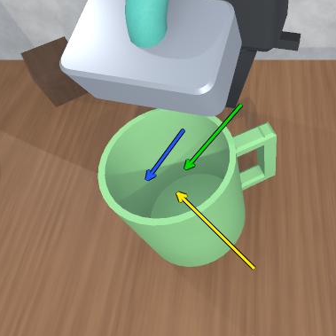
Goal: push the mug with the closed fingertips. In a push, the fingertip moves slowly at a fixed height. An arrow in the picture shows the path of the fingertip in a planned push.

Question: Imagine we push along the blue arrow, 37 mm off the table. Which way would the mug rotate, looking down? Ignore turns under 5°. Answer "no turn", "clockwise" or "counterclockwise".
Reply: counterclockwise

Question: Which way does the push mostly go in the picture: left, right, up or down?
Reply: down

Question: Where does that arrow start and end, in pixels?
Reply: From [183, 130] to [147, 178]
